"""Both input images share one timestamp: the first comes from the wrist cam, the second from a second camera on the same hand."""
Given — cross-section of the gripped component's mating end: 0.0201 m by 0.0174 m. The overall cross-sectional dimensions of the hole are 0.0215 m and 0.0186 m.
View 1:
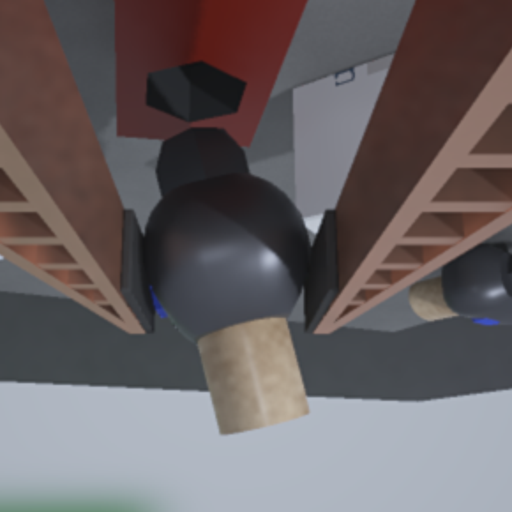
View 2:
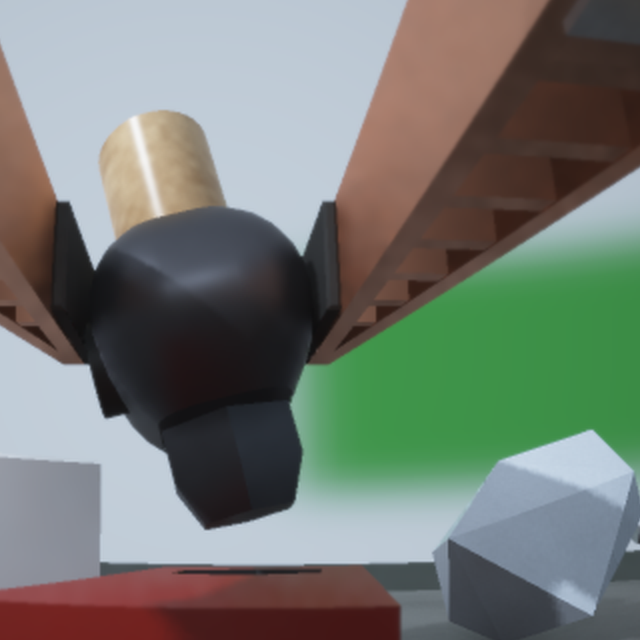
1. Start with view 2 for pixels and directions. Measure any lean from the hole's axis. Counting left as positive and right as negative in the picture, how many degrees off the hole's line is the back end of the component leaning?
14°

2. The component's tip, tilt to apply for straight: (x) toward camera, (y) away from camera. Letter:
y

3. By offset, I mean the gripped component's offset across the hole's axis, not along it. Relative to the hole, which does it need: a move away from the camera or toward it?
toward

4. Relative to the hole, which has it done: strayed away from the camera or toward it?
away

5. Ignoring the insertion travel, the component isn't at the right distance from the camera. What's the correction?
Bring it closer to the camera.
